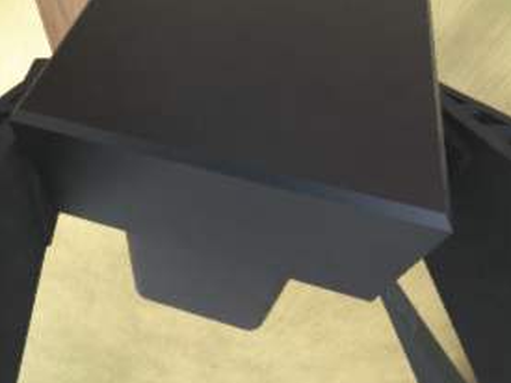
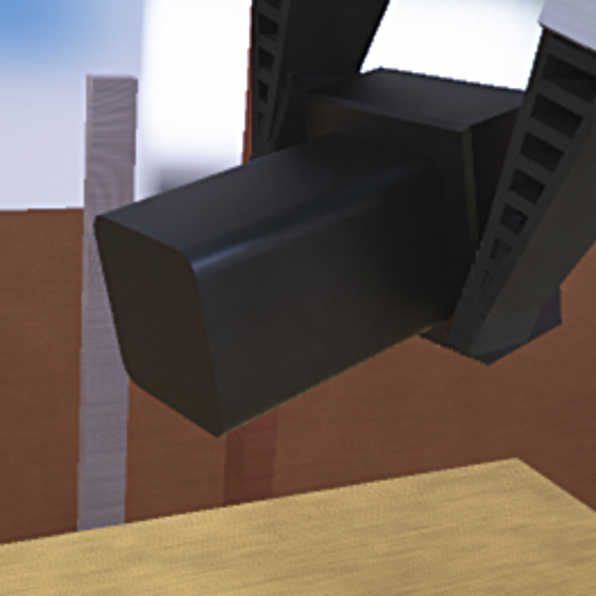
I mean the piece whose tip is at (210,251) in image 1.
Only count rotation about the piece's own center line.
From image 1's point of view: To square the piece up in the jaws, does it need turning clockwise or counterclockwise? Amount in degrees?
Counterclockwise, 17 degrees

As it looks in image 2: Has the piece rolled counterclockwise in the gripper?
Yes

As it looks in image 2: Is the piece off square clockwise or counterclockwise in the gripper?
Counterclockwise

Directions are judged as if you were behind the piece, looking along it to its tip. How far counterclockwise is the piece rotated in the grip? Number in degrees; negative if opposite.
-17
